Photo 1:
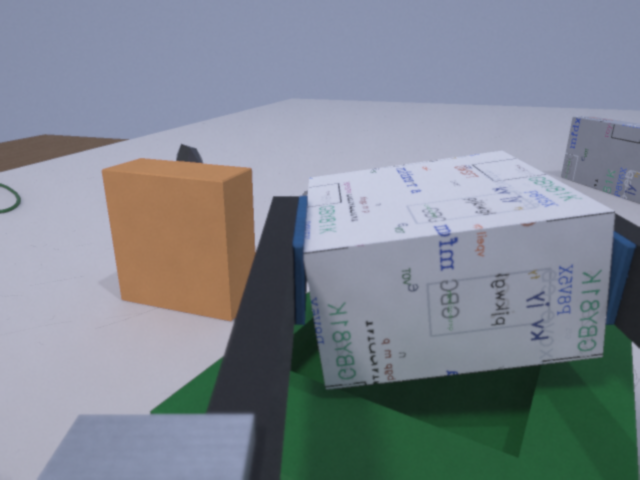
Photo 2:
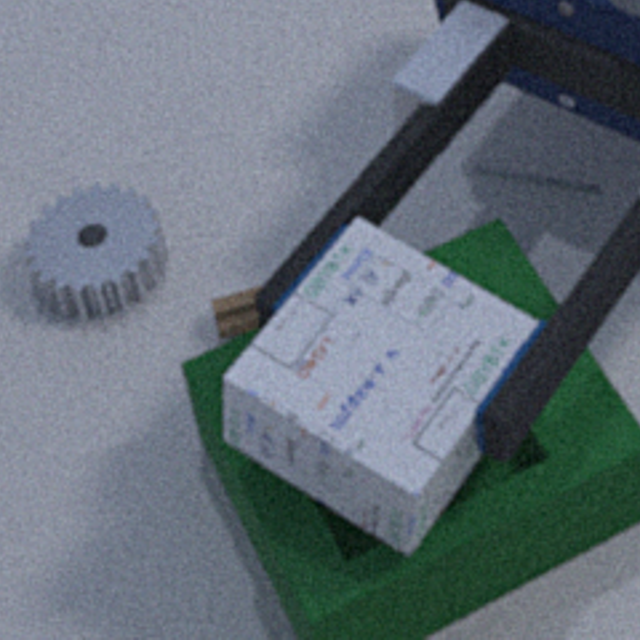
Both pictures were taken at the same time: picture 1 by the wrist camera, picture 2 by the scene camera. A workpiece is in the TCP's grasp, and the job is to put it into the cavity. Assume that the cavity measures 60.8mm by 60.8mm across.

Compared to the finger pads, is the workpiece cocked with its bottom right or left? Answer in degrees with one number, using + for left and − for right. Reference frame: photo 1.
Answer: -8
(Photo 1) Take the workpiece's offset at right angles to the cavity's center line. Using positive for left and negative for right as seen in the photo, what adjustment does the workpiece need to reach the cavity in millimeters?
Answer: +2.5 mm
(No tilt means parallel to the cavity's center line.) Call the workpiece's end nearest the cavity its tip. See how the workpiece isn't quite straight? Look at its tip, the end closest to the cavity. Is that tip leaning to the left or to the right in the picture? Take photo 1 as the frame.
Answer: Right
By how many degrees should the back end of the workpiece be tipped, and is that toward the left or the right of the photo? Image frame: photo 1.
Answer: 8°, toward the right.
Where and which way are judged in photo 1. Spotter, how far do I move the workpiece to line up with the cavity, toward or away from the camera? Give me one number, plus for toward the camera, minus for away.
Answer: +4.7 mm
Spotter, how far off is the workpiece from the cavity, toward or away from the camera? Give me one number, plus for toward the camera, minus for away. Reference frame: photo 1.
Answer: -4.7 mm
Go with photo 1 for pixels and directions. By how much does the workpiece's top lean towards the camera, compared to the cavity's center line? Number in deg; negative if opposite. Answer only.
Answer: 3
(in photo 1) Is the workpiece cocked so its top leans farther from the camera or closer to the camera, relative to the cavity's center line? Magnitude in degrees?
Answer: Closer, 3°
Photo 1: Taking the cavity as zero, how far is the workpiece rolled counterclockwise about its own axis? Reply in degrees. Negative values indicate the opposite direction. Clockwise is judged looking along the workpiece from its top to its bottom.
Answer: 30
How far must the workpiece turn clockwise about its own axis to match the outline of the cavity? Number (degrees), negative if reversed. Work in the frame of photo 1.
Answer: 30
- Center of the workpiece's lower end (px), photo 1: (432, 305)
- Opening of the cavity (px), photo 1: (419, 337)
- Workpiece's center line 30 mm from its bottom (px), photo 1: (425, 201)
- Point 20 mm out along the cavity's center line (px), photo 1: (426, 271)
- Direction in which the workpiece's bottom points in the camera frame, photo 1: [0.14, 0.92, 0.36]
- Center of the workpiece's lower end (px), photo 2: (380, 412)
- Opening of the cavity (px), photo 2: (401, 423)
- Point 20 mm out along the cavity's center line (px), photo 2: (395, 382)
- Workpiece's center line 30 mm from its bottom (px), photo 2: (385, 355)
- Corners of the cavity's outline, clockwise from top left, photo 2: (256, 390), (450, 299), (550, 457), (346, 562)
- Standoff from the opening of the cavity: 7.9 mm
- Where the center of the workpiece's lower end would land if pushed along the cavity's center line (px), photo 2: (382, 429)
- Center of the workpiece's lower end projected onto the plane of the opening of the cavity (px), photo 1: (429, 330)
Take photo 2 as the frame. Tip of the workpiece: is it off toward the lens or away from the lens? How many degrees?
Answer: Away from the lens, 6°
